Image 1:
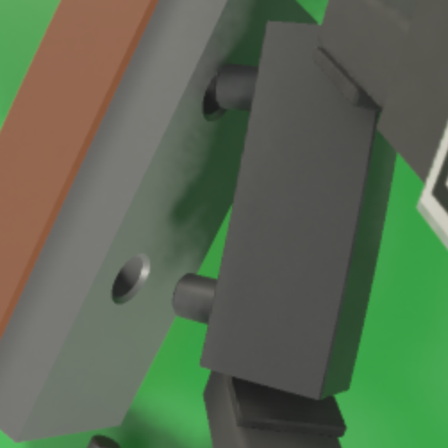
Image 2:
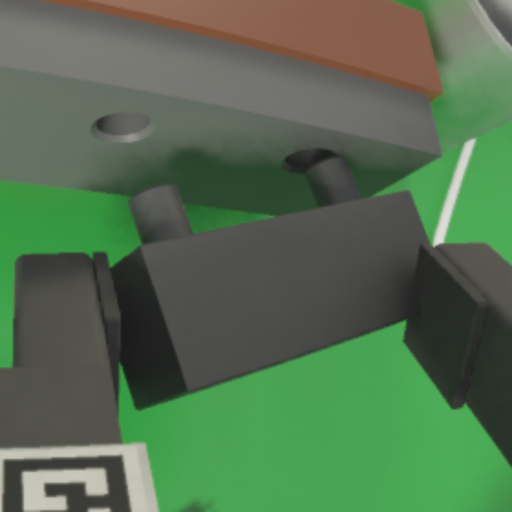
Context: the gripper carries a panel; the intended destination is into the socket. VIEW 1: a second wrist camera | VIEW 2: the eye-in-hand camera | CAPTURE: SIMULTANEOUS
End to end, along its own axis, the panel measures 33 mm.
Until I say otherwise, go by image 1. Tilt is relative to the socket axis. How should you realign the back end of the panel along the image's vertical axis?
Tilt it down
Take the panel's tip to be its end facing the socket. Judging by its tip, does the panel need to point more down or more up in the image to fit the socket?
up
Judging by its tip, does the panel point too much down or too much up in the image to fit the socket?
down
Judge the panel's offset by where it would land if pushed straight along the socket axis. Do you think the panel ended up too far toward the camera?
Yes
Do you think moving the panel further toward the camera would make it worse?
Yes
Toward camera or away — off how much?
2.2 mm toward the camera.
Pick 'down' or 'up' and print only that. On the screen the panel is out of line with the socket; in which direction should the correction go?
down
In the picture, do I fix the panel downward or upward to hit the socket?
Fix it downward in the picture.
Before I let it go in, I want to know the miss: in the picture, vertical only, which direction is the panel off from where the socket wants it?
Up
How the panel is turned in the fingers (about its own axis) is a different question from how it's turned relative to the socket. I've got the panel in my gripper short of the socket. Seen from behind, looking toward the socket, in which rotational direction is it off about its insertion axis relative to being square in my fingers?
Clockwise
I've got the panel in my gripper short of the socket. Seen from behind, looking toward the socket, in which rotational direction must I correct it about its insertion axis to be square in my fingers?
Counter-clockwise
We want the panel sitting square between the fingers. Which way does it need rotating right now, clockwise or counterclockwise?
It needs rotating counterclockwise, by 21°.
